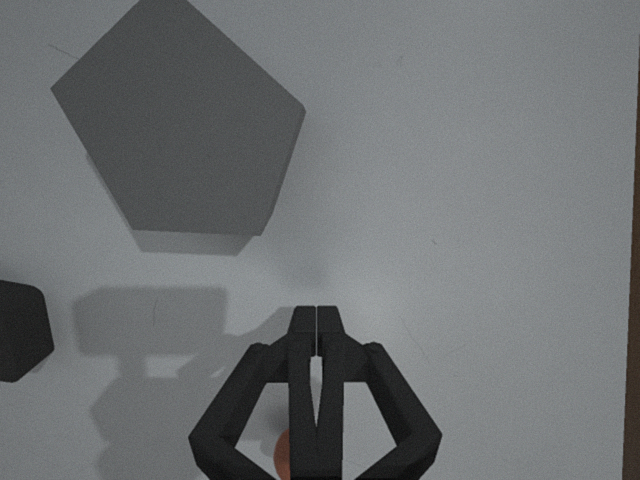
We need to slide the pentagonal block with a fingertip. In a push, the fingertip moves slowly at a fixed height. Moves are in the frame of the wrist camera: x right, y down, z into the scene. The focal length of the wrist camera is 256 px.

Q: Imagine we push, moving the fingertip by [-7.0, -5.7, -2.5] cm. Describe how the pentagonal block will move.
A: It slides, and turns clockwise by about 25° (seen from above).

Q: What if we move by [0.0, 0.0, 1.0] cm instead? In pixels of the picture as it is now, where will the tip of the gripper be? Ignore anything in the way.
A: [316, 311]

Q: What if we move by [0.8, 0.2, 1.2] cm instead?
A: [330, 314]
